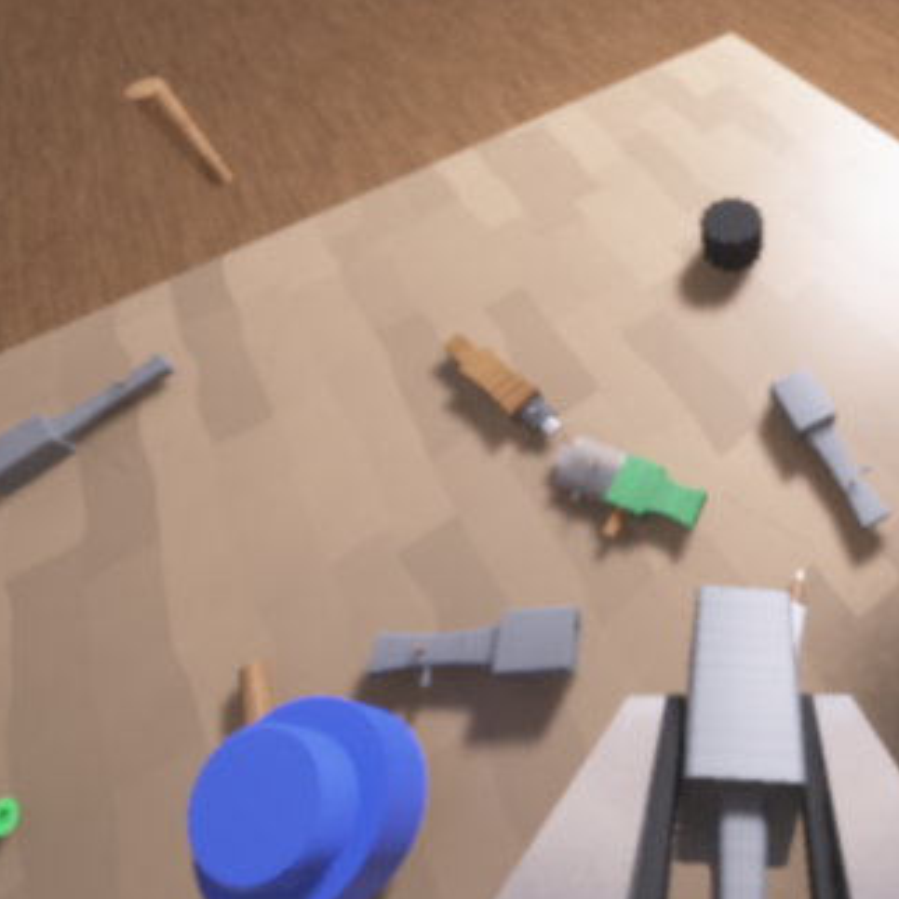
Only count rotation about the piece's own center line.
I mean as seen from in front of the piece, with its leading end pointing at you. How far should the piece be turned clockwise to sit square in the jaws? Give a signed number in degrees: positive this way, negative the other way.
6

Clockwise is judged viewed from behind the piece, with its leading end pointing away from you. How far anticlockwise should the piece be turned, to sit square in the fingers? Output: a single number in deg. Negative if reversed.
6

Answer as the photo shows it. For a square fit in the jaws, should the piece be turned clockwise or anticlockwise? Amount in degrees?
6° anticlockwise
